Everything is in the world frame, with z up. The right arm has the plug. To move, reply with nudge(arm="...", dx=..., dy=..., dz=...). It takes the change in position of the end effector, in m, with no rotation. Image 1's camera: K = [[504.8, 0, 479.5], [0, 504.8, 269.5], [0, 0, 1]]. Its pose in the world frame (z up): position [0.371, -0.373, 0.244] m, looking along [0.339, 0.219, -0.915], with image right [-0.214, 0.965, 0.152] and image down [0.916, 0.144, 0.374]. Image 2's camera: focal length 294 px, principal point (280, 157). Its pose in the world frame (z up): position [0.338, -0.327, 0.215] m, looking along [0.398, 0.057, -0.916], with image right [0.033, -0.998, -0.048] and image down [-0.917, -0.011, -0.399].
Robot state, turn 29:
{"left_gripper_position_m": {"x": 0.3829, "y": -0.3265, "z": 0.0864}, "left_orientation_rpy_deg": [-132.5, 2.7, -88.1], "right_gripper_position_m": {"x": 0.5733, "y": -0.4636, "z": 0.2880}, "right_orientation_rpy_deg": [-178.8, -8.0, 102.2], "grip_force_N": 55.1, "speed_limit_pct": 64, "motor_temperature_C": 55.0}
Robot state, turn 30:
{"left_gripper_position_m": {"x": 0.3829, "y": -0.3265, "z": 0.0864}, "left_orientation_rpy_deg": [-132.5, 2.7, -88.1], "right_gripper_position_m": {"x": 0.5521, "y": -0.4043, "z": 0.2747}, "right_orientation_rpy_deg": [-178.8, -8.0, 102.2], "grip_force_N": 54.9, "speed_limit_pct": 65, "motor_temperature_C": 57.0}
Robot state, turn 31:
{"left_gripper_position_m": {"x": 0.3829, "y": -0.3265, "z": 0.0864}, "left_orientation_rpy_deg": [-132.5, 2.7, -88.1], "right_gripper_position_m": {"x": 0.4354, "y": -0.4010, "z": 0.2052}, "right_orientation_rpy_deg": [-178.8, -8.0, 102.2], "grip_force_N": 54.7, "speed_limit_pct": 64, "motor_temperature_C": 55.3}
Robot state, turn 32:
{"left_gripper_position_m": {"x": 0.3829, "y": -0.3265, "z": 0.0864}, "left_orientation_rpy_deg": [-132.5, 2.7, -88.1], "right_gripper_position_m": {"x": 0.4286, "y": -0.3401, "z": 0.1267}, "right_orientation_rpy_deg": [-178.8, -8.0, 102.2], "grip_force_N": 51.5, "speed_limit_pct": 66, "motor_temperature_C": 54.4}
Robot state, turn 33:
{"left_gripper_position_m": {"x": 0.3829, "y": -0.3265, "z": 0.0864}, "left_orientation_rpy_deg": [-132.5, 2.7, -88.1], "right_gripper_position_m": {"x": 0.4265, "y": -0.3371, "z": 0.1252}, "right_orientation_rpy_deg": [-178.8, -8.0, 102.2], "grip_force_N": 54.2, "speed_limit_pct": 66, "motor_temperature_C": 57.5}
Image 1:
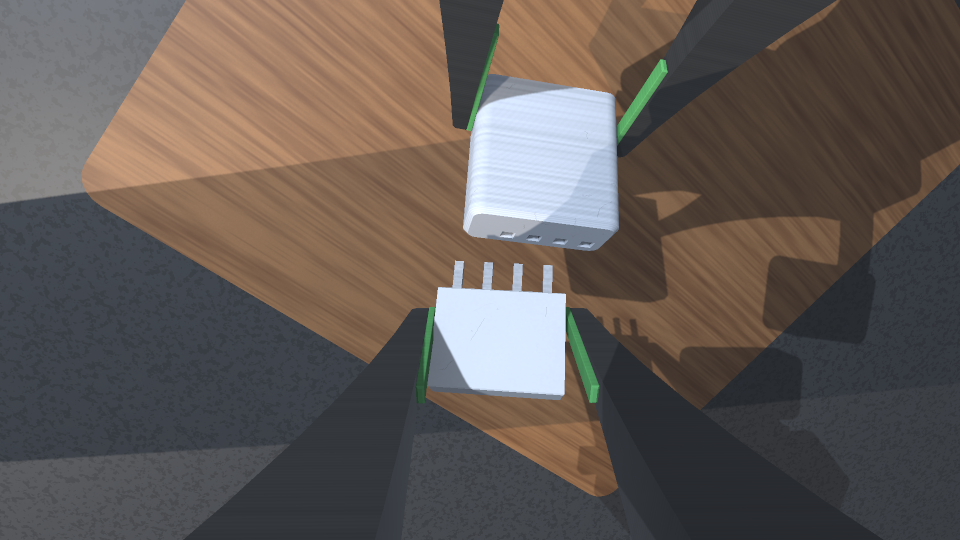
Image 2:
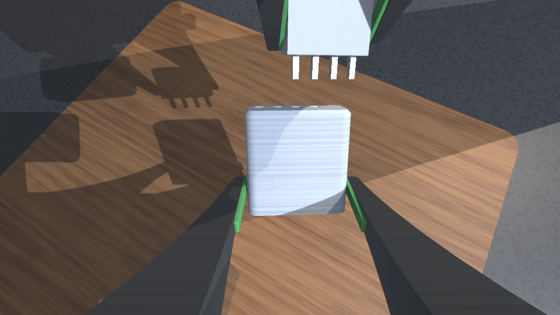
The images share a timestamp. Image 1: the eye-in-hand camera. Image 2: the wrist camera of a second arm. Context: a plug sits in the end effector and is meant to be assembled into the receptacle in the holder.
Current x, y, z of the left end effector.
{"x": 0.3829, "y": -0.3265, "z": 0.0864}
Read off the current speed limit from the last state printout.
66%
